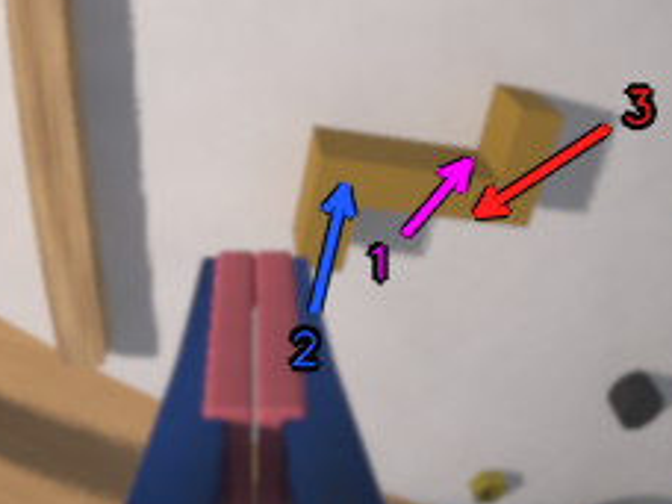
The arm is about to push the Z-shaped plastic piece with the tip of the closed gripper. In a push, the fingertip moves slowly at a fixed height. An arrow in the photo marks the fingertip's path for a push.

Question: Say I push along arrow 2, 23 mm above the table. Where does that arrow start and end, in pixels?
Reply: From (314, 309) to (344, 188)

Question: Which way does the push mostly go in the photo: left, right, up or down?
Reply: up

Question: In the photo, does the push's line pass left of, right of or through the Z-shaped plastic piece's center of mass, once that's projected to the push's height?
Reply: Left of it

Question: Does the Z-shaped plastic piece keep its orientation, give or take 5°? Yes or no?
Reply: No
